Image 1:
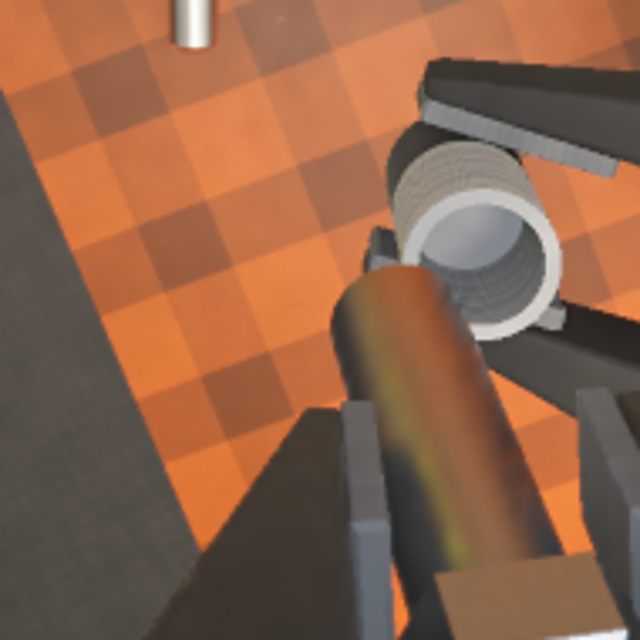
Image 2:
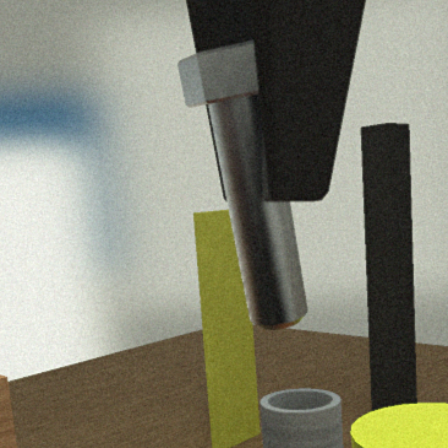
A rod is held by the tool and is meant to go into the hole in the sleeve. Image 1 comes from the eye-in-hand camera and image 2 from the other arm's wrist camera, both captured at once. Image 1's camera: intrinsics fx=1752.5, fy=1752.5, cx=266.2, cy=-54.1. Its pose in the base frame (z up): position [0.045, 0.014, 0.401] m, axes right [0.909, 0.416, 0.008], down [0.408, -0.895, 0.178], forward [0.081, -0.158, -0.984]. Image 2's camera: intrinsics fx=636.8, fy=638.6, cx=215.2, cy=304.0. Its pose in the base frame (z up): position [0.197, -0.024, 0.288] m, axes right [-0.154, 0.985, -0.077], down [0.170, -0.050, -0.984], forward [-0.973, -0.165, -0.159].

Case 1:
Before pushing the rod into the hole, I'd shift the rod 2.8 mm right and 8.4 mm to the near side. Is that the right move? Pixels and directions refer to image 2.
Not yet. Tilt the rod's rear end 6° right and 10° to the far side, pivoting on its tip. Then make that move, and guide it straight in.
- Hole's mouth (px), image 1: [482, 265]
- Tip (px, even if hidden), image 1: [392, 313]
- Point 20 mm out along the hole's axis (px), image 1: [511, 354]
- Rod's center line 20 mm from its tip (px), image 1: [443, 459]
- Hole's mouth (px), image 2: [300, 399]
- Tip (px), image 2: [280, 321]
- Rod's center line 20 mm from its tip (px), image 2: [261, 217]
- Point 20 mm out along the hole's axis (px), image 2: [293, 288]
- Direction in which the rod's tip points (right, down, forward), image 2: [0.20, 0.93, 0.30]
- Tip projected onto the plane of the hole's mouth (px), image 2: [284, 387]
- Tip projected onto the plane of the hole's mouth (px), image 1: [383, 260]
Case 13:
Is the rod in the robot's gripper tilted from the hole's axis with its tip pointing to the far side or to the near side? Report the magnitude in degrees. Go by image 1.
11° to the near side
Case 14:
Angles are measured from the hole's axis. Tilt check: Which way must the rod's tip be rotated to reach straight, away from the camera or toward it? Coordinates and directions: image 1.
The tip must be rotated 11° away from the camera.
